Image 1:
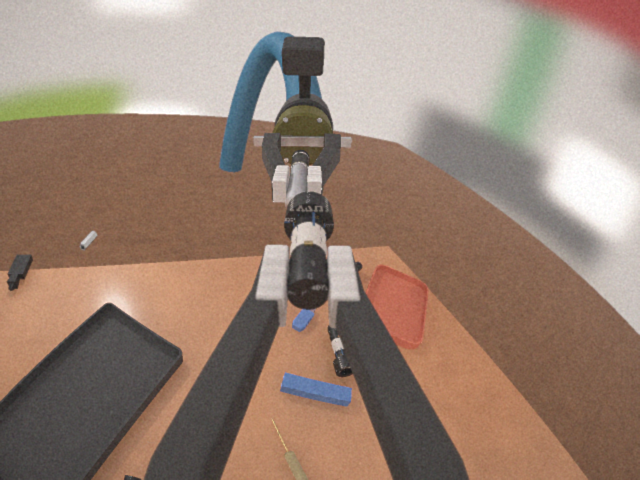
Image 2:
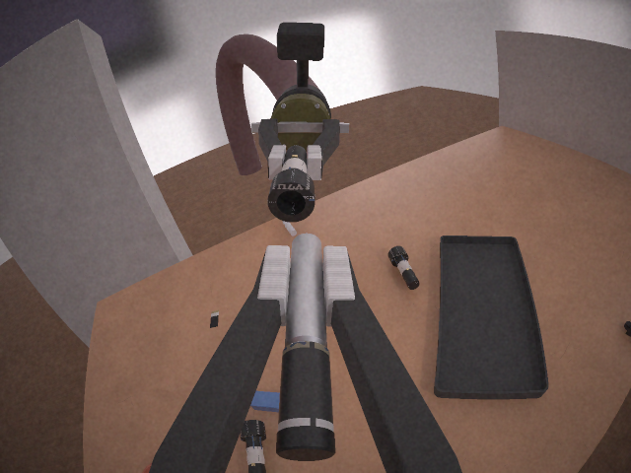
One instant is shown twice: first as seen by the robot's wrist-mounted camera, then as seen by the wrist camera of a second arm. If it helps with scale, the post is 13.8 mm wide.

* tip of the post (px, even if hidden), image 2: [306, 243]
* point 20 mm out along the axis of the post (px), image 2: [306, 220]
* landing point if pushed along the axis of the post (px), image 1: [309, 194]
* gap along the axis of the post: 22.8 mm
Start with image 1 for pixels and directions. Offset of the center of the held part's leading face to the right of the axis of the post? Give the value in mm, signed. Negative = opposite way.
7.8
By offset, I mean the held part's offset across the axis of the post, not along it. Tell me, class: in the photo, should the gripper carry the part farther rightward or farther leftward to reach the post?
It should carry it farther leftward.
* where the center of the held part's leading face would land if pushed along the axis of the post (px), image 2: [288, 226]
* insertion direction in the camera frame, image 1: [-0.02, -0.56, 0.83]
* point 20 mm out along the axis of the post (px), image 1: [294, 223]
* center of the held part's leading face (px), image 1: [309, 212]
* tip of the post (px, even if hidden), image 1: [295, 206]
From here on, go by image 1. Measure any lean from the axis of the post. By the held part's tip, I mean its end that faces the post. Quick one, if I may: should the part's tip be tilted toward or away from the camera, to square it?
Toward
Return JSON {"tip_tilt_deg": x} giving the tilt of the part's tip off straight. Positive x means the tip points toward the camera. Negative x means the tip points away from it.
{"tip_tilt_deg": -3.2}
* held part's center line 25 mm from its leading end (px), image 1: [308, 235]
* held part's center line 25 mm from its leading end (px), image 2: [293, 181]
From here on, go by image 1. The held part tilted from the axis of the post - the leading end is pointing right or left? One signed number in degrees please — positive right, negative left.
0.3
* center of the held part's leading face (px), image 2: [291, 203]
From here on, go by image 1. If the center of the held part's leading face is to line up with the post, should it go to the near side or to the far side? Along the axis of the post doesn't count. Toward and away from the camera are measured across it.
far side
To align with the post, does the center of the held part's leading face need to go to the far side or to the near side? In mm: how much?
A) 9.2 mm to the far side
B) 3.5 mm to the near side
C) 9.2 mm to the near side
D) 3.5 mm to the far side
A
